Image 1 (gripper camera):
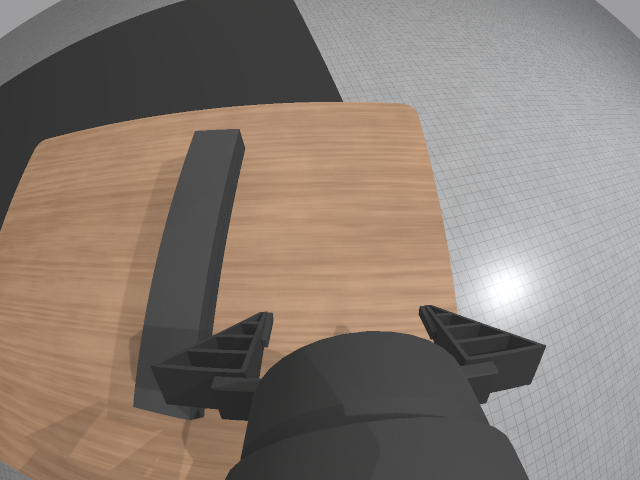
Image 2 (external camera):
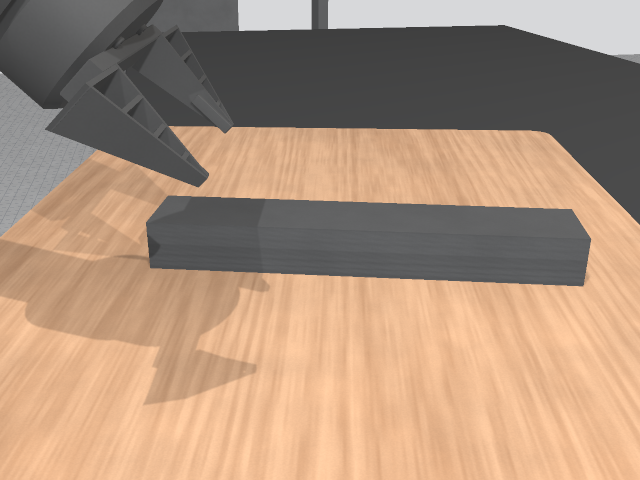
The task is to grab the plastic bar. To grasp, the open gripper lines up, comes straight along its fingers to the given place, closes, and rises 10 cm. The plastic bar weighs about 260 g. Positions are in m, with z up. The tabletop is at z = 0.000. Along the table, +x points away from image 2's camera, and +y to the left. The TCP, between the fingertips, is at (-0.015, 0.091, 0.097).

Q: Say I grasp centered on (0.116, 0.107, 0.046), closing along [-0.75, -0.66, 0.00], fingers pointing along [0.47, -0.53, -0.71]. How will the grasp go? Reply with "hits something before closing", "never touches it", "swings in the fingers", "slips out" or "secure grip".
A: never touches it
